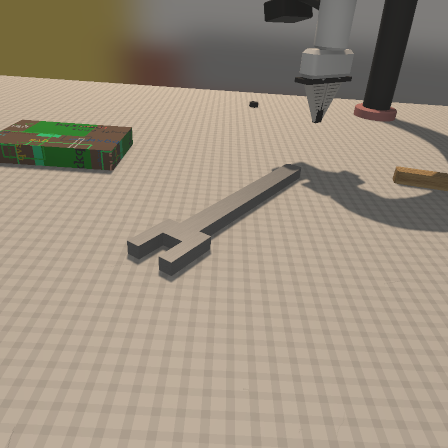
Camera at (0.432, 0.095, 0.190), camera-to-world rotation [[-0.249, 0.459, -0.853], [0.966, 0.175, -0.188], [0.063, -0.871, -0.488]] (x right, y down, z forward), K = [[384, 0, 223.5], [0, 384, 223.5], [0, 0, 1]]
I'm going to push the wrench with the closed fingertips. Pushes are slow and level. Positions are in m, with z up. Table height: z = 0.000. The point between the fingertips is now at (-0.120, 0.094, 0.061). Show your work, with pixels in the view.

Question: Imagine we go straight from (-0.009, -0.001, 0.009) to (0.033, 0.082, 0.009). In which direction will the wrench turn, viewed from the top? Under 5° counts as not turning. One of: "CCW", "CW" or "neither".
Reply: Center of mass: (232, 207)
Path: (228, 174) to (291, 198)
Looking along the push, its line passes 0.063 m left of the center of mass.
Pushing on the left turns it clockwise.
Answer: CW
